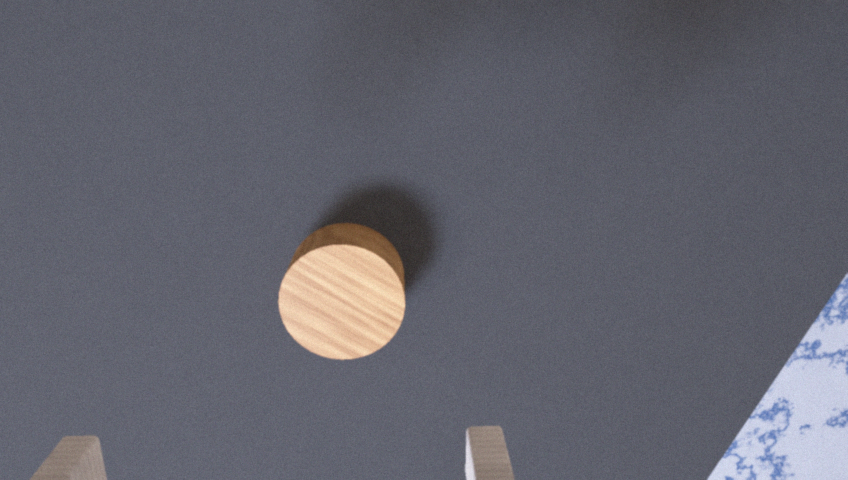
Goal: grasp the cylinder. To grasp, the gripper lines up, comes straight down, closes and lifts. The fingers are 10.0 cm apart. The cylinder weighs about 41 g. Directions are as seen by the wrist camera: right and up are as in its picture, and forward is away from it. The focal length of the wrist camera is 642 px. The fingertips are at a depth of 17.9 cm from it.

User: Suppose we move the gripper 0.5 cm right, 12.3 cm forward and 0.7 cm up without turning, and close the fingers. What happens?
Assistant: It slips out as the fingers close.

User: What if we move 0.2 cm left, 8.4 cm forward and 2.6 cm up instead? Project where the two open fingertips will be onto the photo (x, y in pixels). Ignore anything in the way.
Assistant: [202, 324] and [448, 320]
